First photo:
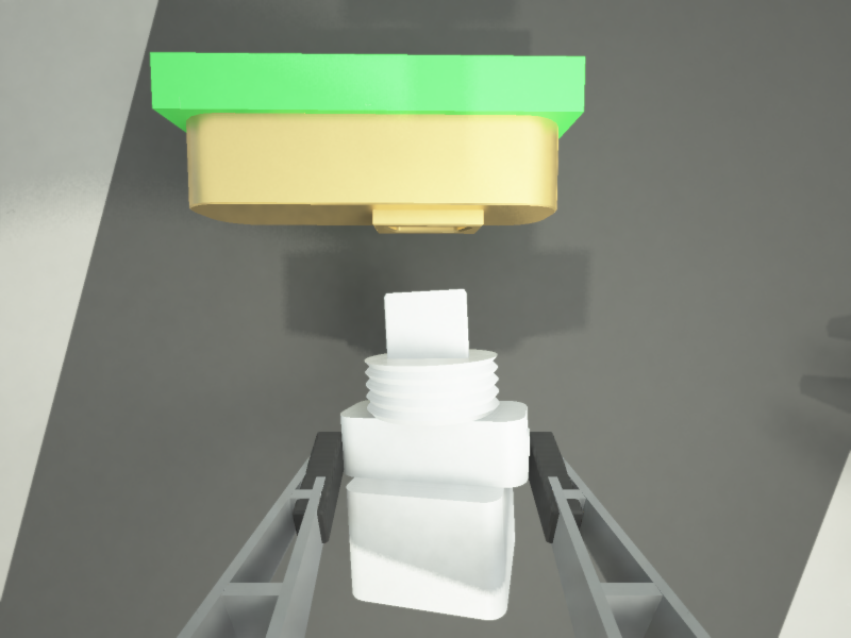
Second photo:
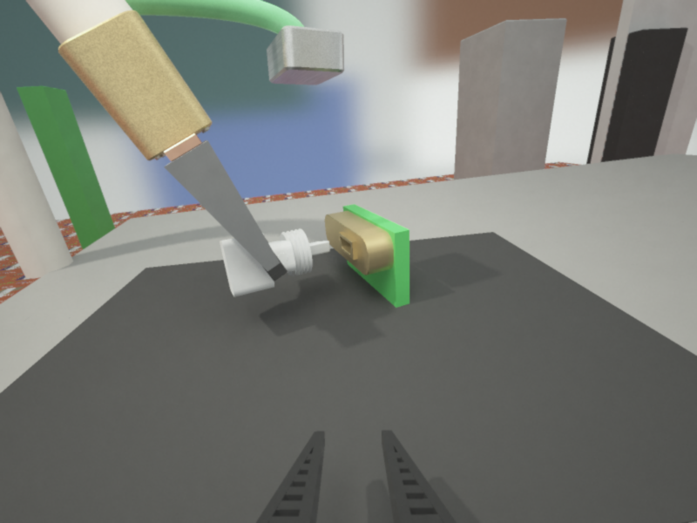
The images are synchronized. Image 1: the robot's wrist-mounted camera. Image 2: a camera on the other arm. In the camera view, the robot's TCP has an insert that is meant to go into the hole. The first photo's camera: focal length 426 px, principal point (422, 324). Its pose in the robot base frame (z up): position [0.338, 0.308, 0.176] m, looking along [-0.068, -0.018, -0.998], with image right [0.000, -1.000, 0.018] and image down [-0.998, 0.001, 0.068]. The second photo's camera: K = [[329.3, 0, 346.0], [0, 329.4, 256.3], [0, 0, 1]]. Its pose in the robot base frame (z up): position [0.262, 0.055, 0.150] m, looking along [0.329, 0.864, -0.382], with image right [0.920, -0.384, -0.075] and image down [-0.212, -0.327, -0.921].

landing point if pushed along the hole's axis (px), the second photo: (345, 242)
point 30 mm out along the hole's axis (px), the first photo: (427, 331)
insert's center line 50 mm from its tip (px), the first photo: (435, 461)

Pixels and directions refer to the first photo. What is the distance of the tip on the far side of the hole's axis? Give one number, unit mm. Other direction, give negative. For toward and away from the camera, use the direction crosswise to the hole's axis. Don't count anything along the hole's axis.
-3.3
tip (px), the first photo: (427, 291)
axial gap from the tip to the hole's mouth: 18.1 mm
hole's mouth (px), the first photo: (427, 229)
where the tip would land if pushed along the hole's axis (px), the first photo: (427, 228)
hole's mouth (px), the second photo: (345, 245)

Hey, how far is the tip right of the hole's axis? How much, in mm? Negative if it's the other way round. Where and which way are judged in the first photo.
0.0
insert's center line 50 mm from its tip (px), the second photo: (266, 258)

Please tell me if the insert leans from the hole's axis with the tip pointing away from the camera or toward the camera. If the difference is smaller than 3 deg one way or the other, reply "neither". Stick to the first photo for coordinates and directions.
neither

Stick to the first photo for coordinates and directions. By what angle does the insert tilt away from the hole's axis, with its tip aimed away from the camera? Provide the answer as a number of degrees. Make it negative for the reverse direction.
+1

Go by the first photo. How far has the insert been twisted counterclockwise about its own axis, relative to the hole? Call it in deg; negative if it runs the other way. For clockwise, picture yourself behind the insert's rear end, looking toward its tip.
+17
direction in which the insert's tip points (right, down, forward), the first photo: [-0.05, -1.00, -0.05]
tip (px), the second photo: (325, 246)

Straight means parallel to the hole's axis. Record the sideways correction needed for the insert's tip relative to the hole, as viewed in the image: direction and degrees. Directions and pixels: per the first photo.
Right, 3°

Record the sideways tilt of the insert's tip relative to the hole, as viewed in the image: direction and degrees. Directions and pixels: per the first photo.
Left, 3°

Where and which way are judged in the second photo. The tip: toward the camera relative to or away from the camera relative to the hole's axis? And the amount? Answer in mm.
toward, 1.1 mm

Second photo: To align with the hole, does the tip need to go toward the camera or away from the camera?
away
